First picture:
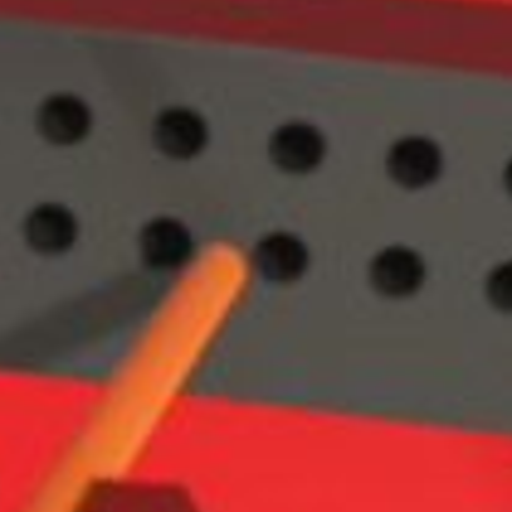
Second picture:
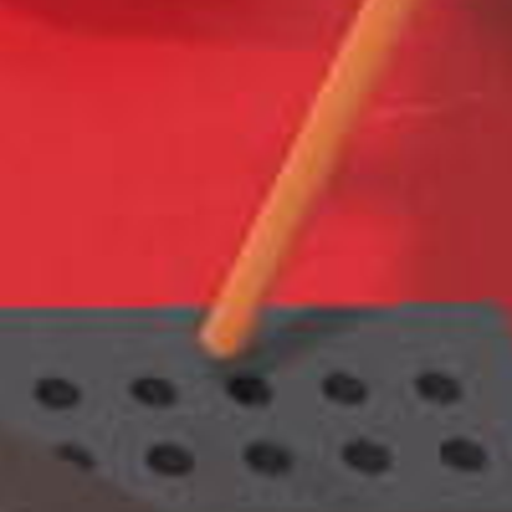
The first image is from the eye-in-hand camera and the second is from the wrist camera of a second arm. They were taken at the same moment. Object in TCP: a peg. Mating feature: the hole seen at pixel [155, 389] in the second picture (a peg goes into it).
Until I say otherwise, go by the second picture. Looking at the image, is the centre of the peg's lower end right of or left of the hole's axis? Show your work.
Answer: Leading end at (222, 342), hole at (155, 389)
Gap along the axis ≈ 6.7 mm
Pushed straight in, it lands at (211, 393)
Its miss has a component of 55.4 px right
Scale that way ≈ 10.01 px/mm
Offset = 55.4 / 10.01 = 5.5 mm
Answer: right
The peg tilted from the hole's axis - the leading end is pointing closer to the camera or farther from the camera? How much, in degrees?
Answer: 5° closer
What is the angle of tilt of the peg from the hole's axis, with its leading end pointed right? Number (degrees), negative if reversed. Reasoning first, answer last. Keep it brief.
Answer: Leading end at (222, 342)
30 mm back along its center line: (348, 89)
If it were straight, that would be at (276, 85)
The difference has a component of 71.8 px right
At about 11.39 px/mm, that's 71.8 / 11.39 = 6.3 mm
Its rear end leans asin(6.3 / 30) = 12° that way, so its leading end points left
Answer: -12
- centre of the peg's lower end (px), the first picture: (218, 269)
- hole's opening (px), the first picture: (280, 259)
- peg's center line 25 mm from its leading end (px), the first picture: (152, 368)
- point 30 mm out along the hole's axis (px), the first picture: (305, 386)
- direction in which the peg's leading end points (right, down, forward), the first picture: [0.31, -0.20, 0.93]
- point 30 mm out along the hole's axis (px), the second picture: (201, 143)
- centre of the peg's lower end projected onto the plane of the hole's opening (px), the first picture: (215, 244)
